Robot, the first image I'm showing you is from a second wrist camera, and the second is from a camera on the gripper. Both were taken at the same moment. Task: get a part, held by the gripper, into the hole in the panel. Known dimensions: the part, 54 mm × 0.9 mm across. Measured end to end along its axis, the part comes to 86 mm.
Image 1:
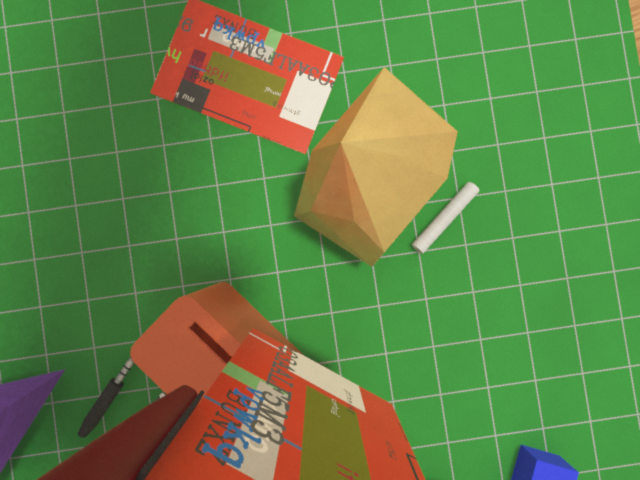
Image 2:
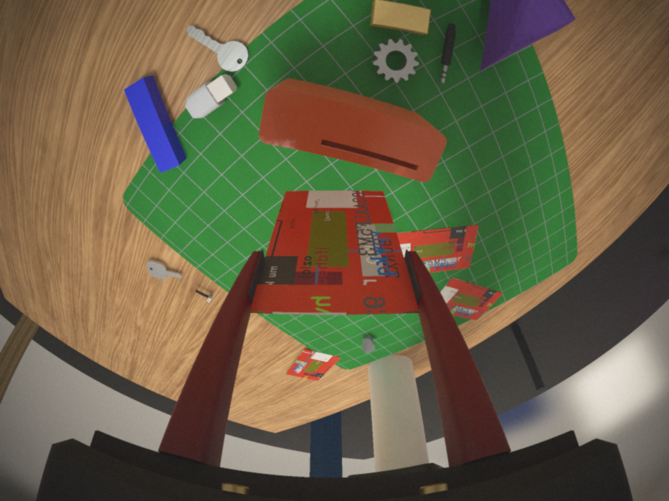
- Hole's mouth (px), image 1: (247, 378)
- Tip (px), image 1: (321, 366)
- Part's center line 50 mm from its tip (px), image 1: (324, 451)
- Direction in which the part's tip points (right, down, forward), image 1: [0.00, 0.00, 1.00]
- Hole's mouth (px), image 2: (371, 154)
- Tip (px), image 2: (334, 191)
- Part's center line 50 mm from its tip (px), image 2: (334, 245)
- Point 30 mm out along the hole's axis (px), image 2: (379, 177)
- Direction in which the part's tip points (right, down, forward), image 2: [0.00, -0.61, 0.79]
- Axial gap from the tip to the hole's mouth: 7.6 mm
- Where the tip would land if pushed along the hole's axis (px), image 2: (334, 185)
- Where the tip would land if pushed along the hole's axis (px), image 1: (321, 360)
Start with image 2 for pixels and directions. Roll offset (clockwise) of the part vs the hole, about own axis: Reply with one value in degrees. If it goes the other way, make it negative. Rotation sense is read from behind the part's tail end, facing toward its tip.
-14.8
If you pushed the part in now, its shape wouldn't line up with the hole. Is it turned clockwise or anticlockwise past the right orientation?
It's turned anticlockwise past it.
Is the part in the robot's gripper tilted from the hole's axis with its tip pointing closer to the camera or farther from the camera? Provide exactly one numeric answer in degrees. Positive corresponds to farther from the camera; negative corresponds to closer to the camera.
1.5
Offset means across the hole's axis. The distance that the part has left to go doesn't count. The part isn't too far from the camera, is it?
Yes, it is.
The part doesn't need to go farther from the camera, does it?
No, it doesn't.
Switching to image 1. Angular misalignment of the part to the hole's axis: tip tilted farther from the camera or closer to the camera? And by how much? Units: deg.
Closer, 1.5°
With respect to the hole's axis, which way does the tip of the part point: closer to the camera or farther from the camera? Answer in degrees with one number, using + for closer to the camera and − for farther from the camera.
1.5
